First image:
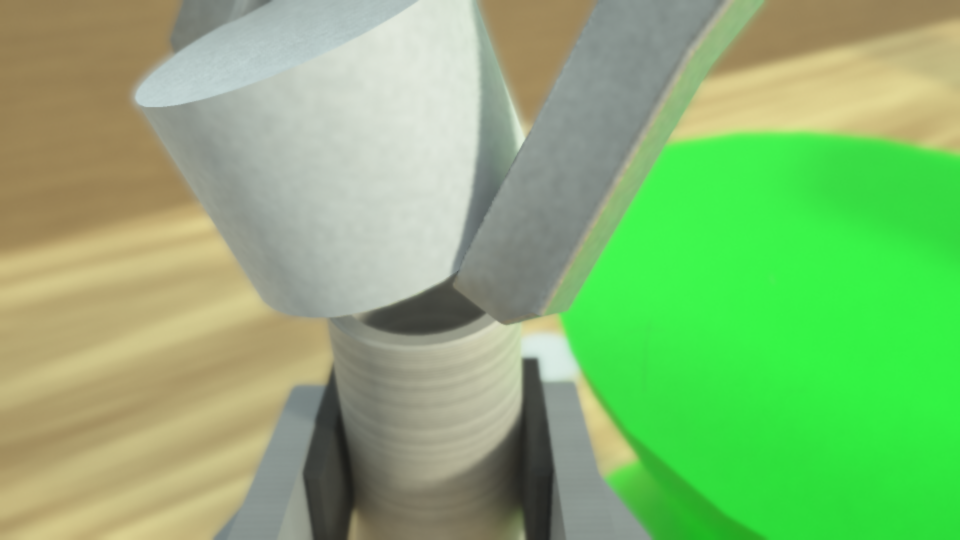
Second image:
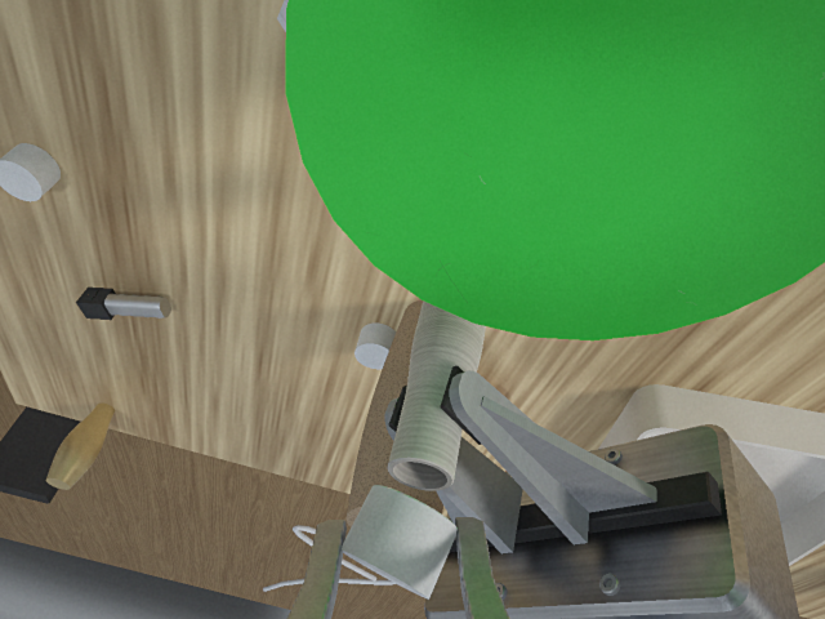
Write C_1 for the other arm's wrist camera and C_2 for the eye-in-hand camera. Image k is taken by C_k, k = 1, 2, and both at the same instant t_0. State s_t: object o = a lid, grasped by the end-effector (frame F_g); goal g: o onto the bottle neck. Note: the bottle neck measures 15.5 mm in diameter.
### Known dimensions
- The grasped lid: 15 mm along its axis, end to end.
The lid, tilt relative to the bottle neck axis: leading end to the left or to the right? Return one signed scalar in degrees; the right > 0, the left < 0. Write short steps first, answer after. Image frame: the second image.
Leading end at [414, 507]
10 mm back along its center line: [394, 551]
If it were straight, that would be at [405, 552]
The difference has a component of 11.1 px to the left
At about 4.66 px/mm, that's 11.1 / 4.66 = 2.4 mm
Its back end leans asin(2.4 / 10) = 14° that way, so its leading end points to the right
So: 14

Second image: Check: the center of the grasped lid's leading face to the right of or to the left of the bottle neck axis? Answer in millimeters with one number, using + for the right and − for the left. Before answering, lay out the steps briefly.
Leading end at [414, 507], bottle neck at [420, 475]
Gap along the axis ≈ 6.7 mm
Pushed straight on, it lands at [420, 480]
Its miss has a component of 1.5 px to the right
Scale that way ≈ 4.34 px/mm
Offset = 1.5 / 4.34 = 0.3 mm
So: 0.3

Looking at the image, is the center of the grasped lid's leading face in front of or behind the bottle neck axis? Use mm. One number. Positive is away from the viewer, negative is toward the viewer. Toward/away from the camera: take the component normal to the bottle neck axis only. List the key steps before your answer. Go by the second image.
The second image: leading end at [414, 507], bottle neck at [420, 475]
The first image: leading end at [394, 221], bottle neck at [422, 282]
Let g be the gap along the axis, d the offset away from the second image's camera, and s the offset to the right in the second image
s ≈ 0.3 mm
In the second image it looks 7.0 mm out along the axis: 0.91 g + 0.42 d = 7.0
In the first image it looks -1.6 mm across the axis (right is positive): -0.81 d + 0.59 s = -1.6
Solving: g = 6.7 mm, d = 2.2 mm
So: 2.2

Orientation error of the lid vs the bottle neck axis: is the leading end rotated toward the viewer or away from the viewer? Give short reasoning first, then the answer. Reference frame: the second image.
If it were straight, the lid would be seen about 68° from end-on
It's seen about 81° from end-on
Its back end leans 81 - 68 = 13° away from the viewer, so its leading end points toward the viewer
So: Toward
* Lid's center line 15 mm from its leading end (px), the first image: [297, 21]
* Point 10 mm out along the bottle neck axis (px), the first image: [413, 168]
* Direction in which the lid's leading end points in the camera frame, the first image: [0.34, 0.78, 0.52]
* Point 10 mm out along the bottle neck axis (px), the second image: [411, 518]
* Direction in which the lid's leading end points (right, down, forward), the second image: [0.44, -0.78, 0.44]
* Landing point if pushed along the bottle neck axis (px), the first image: [402, 296]

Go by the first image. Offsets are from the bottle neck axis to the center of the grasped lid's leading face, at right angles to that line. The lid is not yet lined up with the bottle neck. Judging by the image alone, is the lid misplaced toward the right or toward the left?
Toward the left
